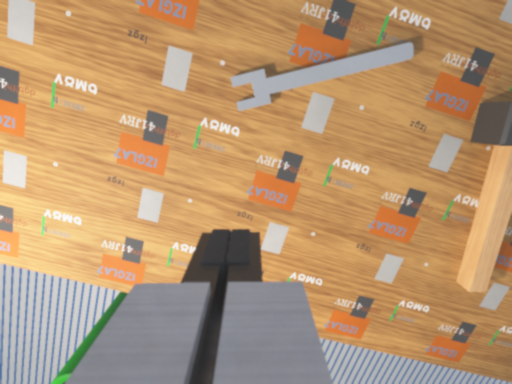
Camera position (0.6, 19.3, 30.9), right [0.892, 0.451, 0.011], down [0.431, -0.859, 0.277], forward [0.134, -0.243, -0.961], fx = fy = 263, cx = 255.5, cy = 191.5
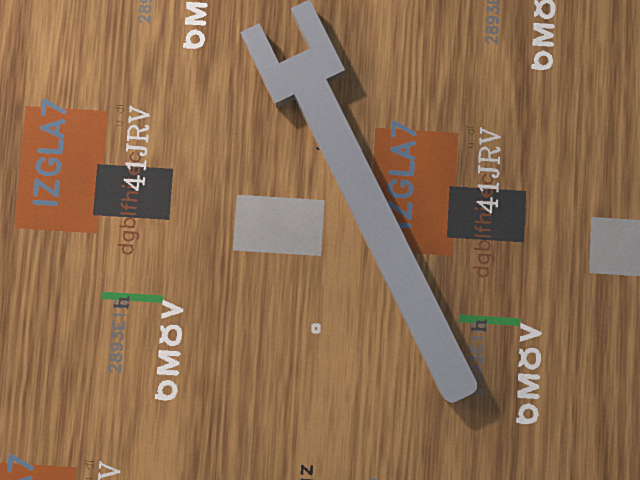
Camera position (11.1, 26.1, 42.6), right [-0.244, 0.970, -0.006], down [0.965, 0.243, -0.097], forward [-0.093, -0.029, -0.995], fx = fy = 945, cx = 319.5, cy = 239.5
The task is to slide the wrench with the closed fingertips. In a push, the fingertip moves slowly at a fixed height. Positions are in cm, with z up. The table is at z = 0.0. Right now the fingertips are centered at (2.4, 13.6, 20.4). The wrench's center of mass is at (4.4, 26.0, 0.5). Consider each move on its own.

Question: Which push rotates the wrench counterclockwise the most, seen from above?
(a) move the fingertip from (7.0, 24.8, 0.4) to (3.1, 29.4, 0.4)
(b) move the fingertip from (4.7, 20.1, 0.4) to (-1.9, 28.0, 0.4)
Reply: (a)

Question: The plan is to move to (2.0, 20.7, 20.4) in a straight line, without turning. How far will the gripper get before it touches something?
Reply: All the way

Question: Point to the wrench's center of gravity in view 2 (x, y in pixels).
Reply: (358, 186)
